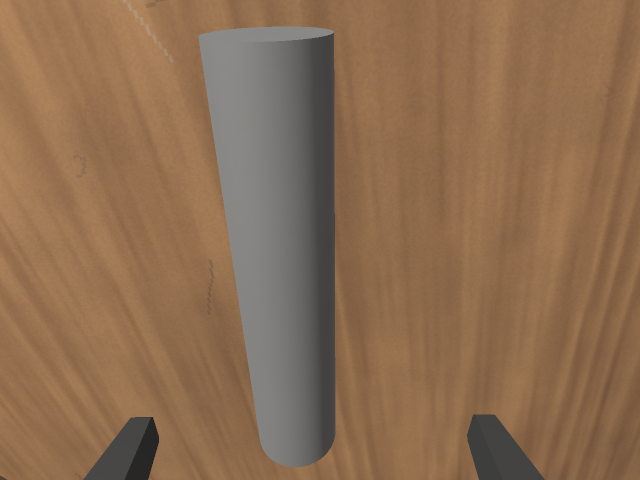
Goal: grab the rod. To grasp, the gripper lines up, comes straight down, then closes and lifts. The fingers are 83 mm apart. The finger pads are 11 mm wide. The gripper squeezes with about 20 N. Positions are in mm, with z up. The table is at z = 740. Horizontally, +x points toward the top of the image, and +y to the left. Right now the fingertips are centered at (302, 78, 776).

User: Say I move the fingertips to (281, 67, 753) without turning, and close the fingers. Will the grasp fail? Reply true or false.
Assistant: false
